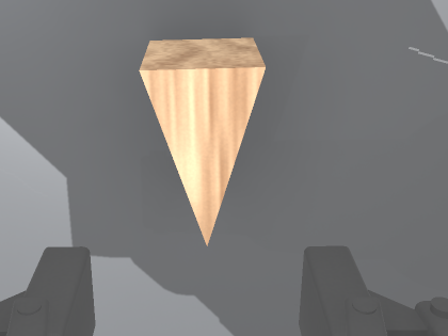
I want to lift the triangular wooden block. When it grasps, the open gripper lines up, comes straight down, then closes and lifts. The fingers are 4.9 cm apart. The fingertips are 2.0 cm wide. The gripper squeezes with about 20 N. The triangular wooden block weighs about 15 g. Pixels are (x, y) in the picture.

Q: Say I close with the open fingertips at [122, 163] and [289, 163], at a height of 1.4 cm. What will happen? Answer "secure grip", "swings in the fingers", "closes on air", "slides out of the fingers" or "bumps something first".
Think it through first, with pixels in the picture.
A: Way in: clear.
The fingers overlap it by 2.0 cm from their tips.
Width at the pads: 1.5 cm
Once gripped, the pads press on it about 15° from head-on.
Weight: about 15 g
Center of mass: [203, 110], 1.7 cm horizontally from the middle of where it's gripped
The pads can hold that.
Answer: secure grip
